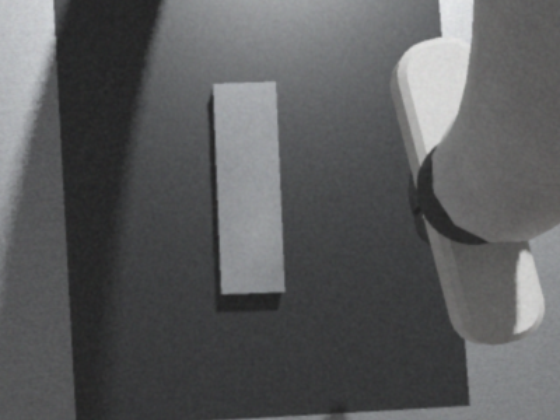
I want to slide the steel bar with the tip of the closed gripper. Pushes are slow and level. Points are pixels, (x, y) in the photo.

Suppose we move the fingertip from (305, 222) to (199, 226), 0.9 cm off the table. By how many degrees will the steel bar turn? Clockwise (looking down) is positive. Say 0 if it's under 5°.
44
